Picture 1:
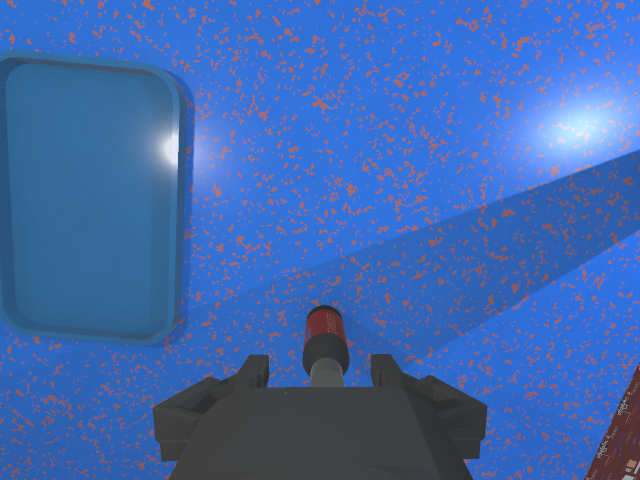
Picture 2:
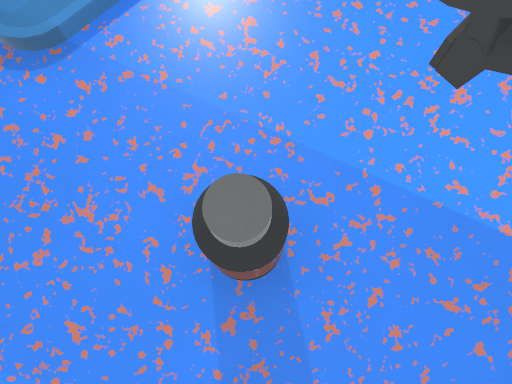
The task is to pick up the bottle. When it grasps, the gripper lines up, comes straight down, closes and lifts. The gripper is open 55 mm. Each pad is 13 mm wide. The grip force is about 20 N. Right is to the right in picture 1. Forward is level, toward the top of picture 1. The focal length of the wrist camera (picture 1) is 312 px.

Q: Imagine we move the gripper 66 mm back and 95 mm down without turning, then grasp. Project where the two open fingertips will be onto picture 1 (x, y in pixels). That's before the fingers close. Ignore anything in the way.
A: (288, 377) and (351, 376)

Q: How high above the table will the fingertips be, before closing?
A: 113 mm

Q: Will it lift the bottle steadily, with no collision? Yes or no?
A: Yes
